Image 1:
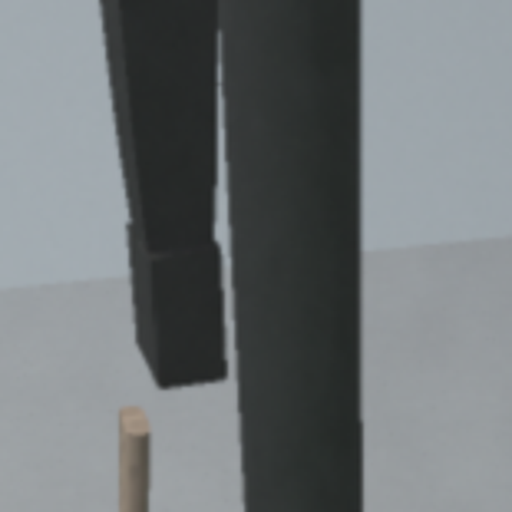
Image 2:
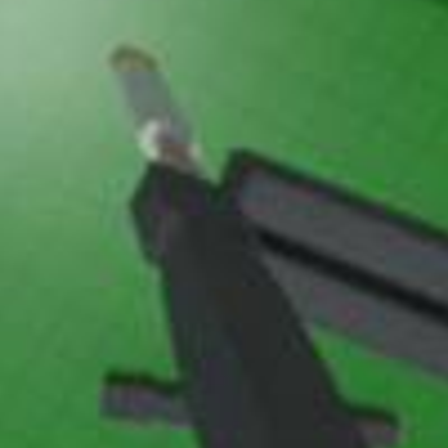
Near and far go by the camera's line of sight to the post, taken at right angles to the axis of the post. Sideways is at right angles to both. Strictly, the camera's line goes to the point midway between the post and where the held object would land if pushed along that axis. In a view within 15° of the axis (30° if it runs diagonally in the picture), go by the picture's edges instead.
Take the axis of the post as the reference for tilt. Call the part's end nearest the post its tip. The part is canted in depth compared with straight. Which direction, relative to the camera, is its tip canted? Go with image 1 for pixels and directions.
Away from the camera
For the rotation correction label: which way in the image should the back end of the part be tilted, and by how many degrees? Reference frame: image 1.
Right, 5°
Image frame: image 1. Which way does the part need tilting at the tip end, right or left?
Left
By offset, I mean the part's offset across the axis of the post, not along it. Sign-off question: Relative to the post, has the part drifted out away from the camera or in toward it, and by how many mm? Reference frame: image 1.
Out away from the camera, 10.4 mm
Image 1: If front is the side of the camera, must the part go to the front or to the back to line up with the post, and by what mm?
To the front, 10.4 mm.
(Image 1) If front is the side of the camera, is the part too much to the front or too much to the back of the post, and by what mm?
Too much to the back, 10.4 mm.
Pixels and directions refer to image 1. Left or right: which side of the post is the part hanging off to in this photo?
right
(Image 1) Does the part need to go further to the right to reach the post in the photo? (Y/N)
N
